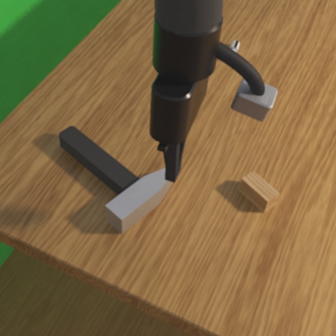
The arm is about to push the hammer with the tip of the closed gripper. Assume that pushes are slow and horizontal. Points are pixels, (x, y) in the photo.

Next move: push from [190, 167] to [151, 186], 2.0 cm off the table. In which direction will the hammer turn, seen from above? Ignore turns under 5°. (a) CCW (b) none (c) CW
a
